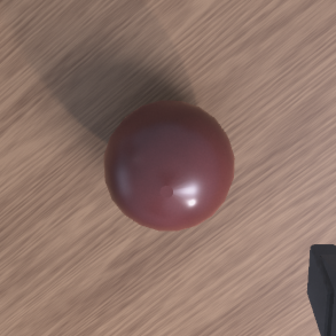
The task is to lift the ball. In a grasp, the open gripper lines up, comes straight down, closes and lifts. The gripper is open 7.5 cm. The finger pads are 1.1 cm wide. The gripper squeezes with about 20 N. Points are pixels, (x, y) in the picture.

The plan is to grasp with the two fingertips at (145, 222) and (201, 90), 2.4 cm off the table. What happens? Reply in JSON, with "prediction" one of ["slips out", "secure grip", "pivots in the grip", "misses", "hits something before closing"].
{"prediction": "secure grip"}
